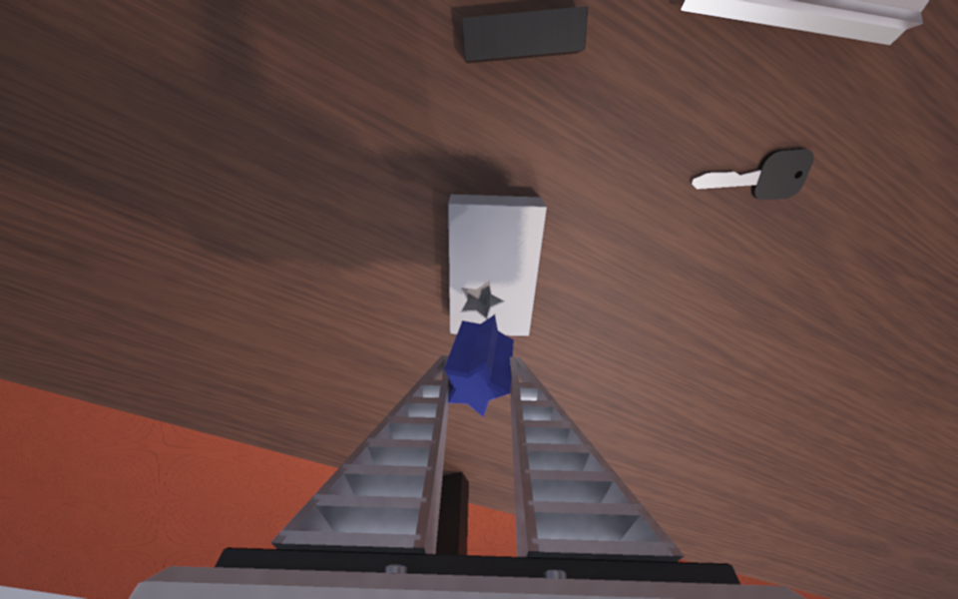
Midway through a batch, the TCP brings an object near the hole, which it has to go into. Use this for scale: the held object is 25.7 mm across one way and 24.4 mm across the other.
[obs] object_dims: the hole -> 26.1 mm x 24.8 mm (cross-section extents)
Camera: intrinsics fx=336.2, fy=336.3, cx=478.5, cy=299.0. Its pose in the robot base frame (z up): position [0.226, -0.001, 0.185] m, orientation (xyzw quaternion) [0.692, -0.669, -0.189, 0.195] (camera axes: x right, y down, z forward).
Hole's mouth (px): (480, 300)
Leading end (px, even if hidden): (485, 335)
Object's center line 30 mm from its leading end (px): (476, 375)
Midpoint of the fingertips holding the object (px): (480, 360)
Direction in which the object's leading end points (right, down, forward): [0.13, -0.42, 0.90]
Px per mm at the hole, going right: 1.7
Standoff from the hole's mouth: 40.6 mm
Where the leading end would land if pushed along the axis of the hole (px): (484, 292)
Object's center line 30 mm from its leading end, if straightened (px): (486, 382)

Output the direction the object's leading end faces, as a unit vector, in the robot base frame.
[-0.11, -0.13, -0.99]

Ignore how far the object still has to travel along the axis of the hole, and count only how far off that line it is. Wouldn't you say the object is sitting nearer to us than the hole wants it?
Yes

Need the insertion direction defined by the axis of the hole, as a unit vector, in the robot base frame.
[0.00, 0.00, -1.00]

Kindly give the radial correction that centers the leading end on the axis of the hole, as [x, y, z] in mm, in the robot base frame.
[-5.6, 2.0, 0.0]

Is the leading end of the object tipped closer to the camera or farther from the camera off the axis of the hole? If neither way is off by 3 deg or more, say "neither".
Farther

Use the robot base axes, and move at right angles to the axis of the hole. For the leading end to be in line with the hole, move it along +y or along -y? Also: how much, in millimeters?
+y, 2.0 mm

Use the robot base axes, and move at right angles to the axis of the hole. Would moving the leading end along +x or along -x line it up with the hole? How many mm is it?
-x, 5.6 mm
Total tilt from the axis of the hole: 10 deg
